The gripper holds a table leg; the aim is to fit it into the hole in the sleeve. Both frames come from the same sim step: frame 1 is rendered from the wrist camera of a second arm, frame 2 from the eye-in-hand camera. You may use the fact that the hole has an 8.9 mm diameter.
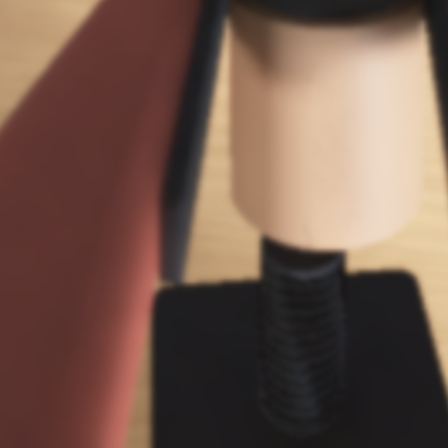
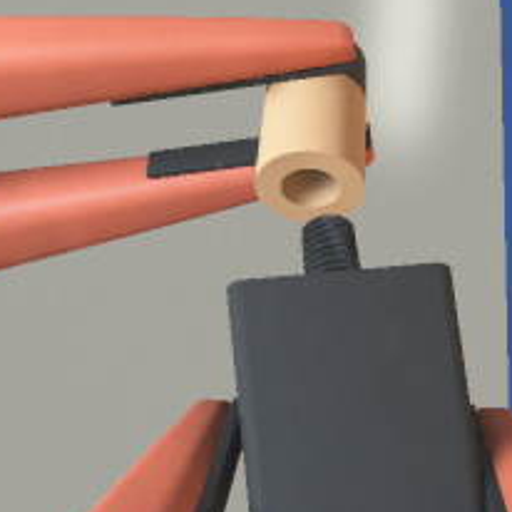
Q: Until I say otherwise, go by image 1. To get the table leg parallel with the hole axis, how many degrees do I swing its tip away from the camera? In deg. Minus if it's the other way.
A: 8
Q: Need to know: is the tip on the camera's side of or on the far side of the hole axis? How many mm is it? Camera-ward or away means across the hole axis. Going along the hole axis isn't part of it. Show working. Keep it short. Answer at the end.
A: Image 1: tip at (303, 237), hole at (325, 185)
Image 2: tip at (327, 230), hole at (310, 188)
Let g be the gap along the axis, d the offset away from image 1's camera, and s the offset to the right in image 1
s ≈ -2.0 mm
In image 1 it looks 4.1 mm out along the axis: 0.84 g - 0.54 d - 0.01 s = 4.1
In image 2 it looks 2.9 mm across the axis (right is positive): 0.98 d - 0.21 s = 2.9
Solving: g = 6.5 mm, d = 2.5 mm
Final answer: 2.5 mm to the far side
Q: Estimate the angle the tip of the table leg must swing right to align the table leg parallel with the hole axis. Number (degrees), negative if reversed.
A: -1
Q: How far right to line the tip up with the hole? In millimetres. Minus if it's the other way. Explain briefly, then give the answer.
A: Tip at (303, 237), hole at (325, 185)
Gap along the axis ≈ 6.5 mm
Pushed straight in, it lands at (303, 166)
Its miss has a component of 22.5 px left
Scale that way ≈ 11.43 px/mm
Offset = 22.5 / 11.43 = 2.0 mm
Final answer: 2.0
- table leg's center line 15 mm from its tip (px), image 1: (300, 380)
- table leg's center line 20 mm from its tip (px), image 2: (342, 351)
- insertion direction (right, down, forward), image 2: [0.04, -0.74, 0.67]
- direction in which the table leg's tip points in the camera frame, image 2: [-0.10, -0.74, 0.67]
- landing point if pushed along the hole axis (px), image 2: (329, 195)
